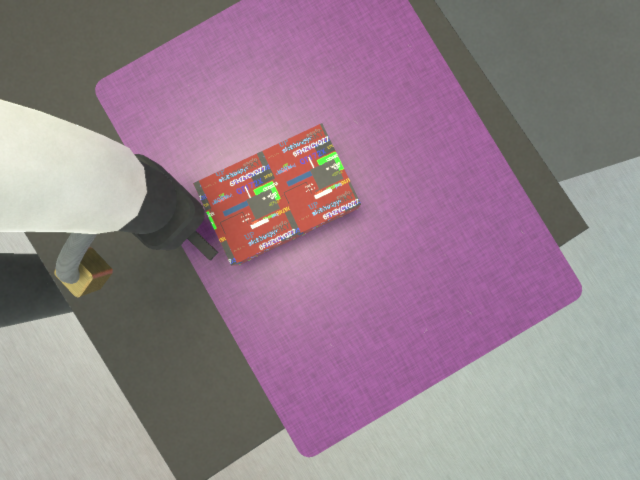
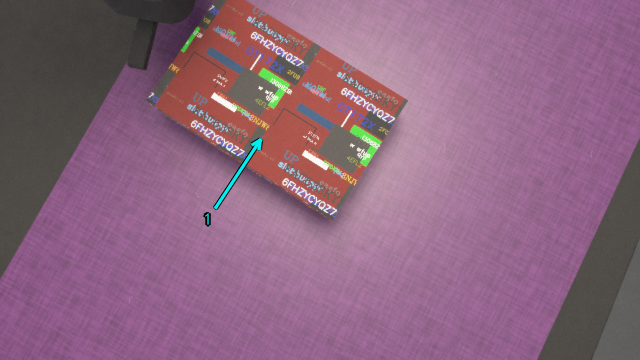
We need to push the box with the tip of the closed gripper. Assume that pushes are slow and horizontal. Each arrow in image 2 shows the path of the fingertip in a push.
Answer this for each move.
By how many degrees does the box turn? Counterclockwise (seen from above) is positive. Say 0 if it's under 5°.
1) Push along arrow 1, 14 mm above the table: 0
